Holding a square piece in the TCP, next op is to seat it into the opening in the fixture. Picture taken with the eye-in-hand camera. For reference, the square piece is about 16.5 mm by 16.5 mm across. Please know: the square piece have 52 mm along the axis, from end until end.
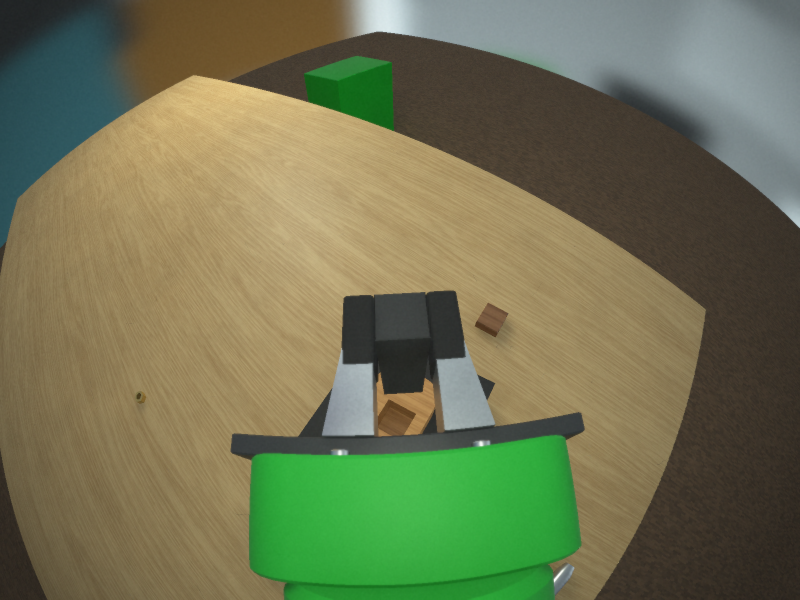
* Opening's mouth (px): (394, 419)
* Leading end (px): (402, 375)
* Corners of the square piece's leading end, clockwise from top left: (382, 359), (419, 357), (422, 392), (384, 394)
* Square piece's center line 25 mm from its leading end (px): (401, 352)
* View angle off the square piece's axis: 21°
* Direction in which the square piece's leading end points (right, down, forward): [0.02, 0.58, 0.82]
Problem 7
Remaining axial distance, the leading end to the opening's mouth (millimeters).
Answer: Hard to tell from nearly end-on: probably 25 to 45 mm. A look from the side would help.
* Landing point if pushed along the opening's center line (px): (402, 402)
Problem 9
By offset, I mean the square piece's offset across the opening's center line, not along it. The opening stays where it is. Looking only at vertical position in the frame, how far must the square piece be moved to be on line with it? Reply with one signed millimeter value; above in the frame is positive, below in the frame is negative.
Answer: -10 mm
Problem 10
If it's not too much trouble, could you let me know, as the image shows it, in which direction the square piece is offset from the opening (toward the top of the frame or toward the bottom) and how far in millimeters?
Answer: Toward the top of the frame, 10 mm
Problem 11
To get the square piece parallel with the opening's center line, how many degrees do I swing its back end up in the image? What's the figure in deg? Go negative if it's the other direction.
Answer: 0
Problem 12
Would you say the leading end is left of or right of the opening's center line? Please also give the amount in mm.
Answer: 5 mm right
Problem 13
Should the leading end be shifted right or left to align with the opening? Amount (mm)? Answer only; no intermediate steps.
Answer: 5 mm left
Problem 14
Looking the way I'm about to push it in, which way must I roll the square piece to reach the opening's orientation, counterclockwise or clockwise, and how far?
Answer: Clockwise, 33°.
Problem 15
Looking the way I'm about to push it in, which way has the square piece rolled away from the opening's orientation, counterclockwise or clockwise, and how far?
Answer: Counterclockwise, 33°.
